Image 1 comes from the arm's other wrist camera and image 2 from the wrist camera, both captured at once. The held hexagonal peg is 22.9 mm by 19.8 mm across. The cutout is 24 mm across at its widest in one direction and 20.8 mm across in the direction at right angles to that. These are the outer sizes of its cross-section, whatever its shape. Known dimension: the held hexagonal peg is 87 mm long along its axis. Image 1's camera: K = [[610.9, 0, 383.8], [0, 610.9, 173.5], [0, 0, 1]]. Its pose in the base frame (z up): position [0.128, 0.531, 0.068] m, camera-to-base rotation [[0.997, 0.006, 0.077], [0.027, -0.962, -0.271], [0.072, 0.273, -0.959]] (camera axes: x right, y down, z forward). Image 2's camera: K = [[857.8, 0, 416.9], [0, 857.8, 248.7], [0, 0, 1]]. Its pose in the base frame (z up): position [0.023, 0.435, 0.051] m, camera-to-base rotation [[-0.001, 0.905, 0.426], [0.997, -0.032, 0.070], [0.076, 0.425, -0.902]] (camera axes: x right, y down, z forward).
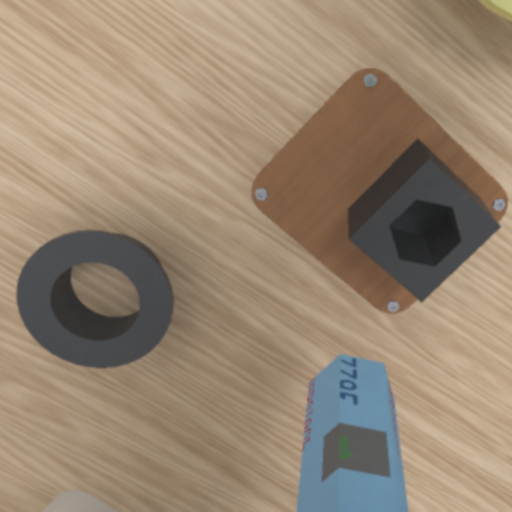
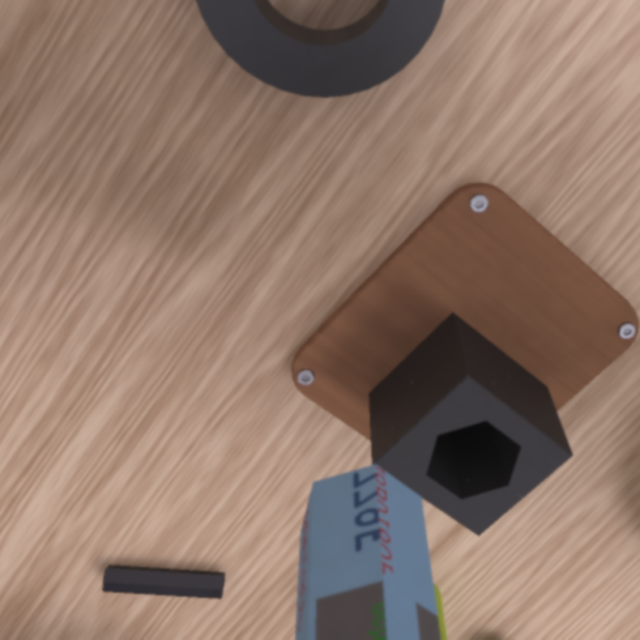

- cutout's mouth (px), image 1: (425, 233)
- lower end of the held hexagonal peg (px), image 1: (352, 391)
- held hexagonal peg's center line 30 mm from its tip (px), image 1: (353, 477)
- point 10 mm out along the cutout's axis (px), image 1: (430, 245)
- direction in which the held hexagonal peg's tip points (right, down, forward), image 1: [-0.06, -0.26, 0.96]
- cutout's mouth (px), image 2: (473, 460)
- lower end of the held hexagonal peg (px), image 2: (360, 514)
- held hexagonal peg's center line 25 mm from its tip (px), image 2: (365, 627)
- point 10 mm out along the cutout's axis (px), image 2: (479, 489)
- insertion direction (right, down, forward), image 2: [-0.08, -0.42, 0.90]
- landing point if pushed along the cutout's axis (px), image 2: (357, 382)
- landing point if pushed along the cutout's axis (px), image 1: (349, 311)

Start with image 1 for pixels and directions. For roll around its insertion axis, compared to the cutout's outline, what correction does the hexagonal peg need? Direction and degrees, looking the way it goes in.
Counterclockwise 2°

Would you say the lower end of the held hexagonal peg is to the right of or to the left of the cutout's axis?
left

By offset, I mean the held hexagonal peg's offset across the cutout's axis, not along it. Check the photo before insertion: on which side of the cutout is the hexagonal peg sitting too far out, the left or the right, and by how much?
The left, 29 mm

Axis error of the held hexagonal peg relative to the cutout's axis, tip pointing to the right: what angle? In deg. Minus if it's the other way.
1

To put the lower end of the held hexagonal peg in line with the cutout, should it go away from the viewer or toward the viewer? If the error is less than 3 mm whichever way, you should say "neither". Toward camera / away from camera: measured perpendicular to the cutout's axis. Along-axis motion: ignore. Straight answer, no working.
toward

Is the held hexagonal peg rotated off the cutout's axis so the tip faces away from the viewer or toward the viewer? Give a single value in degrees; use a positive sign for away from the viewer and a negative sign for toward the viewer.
1
